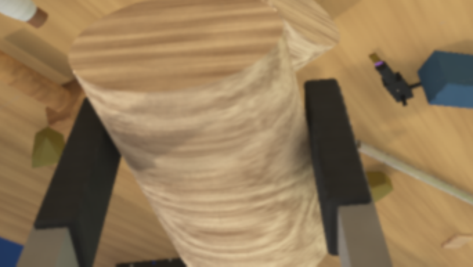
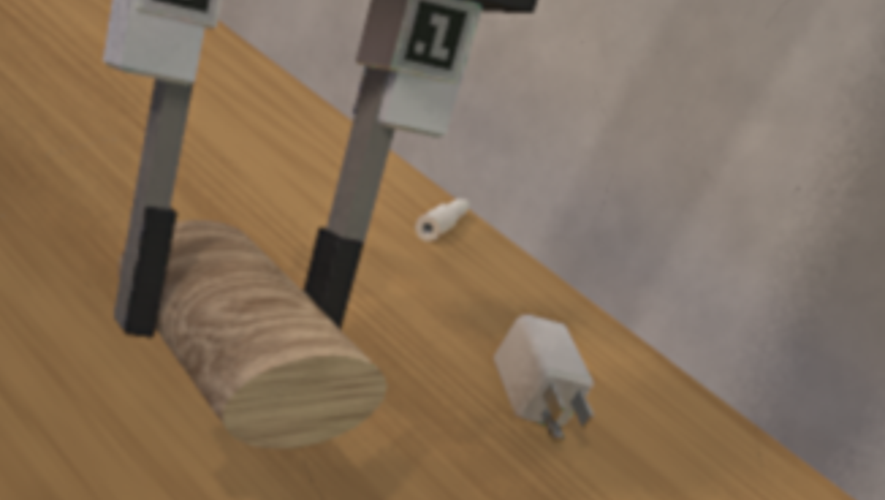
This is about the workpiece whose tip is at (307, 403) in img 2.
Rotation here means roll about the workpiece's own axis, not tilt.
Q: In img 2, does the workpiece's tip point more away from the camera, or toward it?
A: Toward

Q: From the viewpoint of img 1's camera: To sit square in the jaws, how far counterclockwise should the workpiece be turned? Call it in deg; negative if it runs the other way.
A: 8

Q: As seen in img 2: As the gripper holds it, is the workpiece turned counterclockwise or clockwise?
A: Counterclockwise
